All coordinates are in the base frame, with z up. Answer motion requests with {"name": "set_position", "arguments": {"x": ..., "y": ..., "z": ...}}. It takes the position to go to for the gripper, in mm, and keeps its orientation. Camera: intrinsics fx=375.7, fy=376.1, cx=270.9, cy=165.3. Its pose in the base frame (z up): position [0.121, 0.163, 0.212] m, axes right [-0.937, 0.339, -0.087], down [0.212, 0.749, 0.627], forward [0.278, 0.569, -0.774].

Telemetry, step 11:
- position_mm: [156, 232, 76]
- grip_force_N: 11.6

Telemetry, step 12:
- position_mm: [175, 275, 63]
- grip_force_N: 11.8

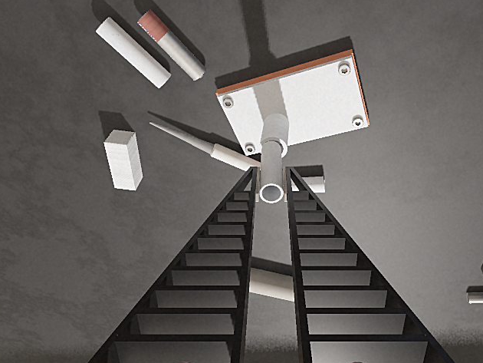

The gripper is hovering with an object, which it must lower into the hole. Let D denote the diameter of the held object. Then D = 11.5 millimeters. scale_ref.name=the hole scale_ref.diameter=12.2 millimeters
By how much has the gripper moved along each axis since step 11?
[19, 43, -13]
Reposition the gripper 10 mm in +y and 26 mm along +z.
{"name": "set_position", "arguments": {"x": 175, "y": 285, "z": 89}}
